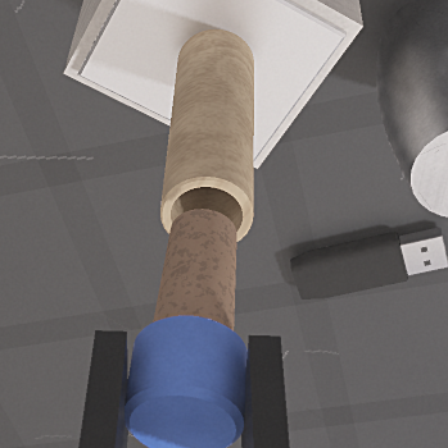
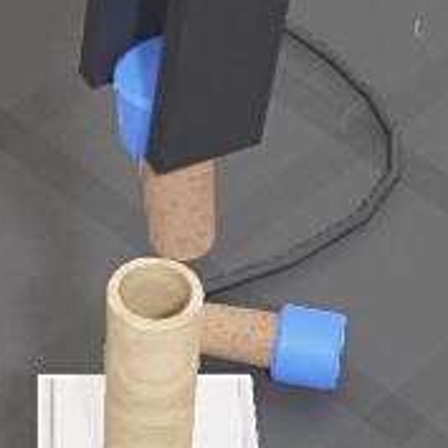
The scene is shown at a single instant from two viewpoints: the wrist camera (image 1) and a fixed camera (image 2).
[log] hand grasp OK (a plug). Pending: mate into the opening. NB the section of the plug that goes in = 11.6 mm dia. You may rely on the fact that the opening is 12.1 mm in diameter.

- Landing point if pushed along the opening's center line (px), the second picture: [179, 280]
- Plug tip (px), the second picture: [182, 236]
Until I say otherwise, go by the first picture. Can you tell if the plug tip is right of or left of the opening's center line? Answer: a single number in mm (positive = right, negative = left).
0
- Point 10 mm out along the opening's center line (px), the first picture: [204, 254]
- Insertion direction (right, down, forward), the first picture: [0.06, -0.70, 0.72]
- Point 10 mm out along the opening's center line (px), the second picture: [157, 249]
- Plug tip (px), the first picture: [203, 233]
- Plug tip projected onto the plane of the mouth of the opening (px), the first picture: [206, 193]
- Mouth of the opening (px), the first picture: [206, 216]
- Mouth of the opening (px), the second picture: [155, 291]
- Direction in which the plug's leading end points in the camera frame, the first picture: [0.10, -0.76, 0.65]
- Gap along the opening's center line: 10 mm
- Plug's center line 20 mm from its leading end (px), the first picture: [193, 330]
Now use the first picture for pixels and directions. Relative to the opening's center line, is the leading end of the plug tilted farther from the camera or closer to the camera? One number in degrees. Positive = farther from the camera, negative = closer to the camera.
-5.2
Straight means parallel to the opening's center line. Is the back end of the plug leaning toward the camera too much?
No
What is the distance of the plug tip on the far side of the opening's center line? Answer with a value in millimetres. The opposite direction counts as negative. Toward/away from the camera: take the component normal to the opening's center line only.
-5
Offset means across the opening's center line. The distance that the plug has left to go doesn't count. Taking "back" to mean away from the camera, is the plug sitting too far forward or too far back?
too far forward
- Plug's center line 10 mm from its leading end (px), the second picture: [178, 193]
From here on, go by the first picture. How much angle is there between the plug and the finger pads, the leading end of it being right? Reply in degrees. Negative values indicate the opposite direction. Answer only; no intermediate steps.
3.6
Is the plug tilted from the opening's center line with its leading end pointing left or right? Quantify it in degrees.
1.9° right
